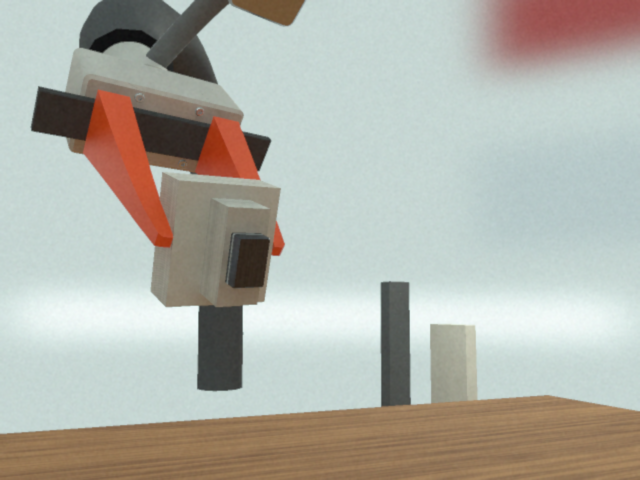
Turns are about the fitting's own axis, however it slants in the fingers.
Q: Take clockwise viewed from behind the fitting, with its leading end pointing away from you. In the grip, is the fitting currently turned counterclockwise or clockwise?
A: Clockwise
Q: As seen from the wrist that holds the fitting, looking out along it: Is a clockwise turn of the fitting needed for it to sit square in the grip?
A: No
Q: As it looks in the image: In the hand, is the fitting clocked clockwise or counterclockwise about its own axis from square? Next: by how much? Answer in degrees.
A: Counterclockwise, 4°
